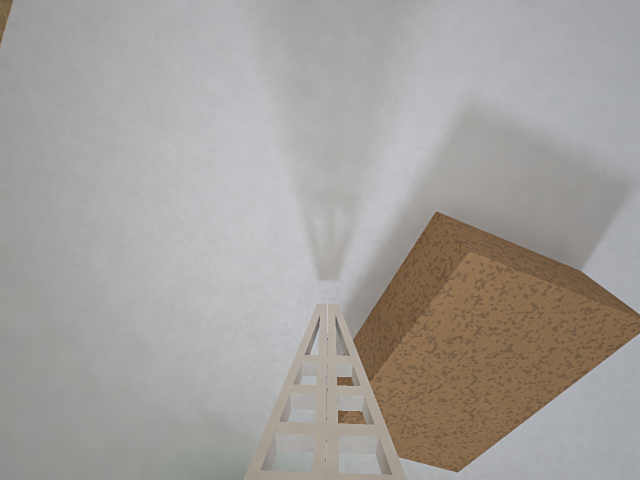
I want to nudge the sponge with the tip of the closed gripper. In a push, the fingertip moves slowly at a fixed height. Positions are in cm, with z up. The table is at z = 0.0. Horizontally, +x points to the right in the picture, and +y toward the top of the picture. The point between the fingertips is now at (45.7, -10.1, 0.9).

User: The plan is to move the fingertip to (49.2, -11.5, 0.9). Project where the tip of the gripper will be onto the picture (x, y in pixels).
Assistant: (406, 334)

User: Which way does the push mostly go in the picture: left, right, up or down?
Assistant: right

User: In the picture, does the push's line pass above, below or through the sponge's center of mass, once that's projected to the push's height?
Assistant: Through it

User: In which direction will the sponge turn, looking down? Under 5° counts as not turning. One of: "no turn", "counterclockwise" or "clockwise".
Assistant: no turn

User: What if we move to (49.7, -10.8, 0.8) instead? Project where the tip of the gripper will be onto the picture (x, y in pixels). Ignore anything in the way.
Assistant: (422, 321)

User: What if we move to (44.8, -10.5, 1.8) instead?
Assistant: (303, 331)

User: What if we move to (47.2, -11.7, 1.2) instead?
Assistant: (361, 342)
